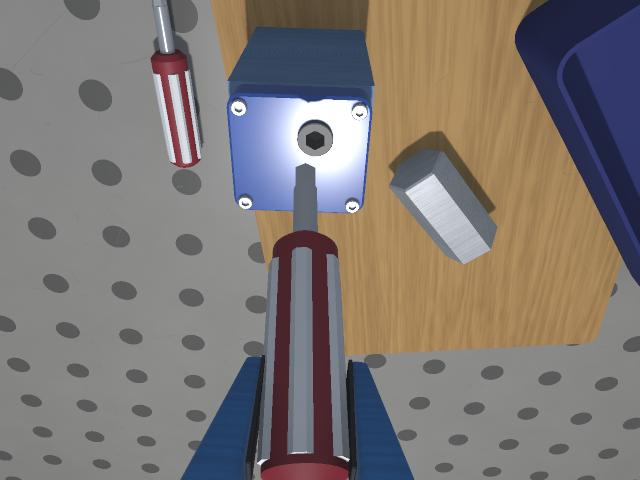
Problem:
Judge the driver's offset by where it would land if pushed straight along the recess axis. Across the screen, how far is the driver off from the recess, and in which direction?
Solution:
3 mm to the left
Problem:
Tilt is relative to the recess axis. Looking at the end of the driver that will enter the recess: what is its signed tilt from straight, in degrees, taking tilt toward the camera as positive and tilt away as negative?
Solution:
14°
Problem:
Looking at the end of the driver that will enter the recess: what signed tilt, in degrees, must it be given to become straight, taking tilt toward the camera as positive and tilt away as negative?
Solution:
-14°
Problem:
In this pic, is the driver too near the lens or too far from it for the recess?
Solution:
Too near
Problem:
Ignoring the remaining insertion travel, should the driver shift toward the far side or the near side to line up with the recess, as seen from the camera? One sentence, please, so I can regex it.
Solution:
It should shift toward the far side.
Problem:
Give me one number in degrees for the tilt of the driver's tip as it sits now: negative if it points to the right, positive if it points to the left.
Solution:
+3°
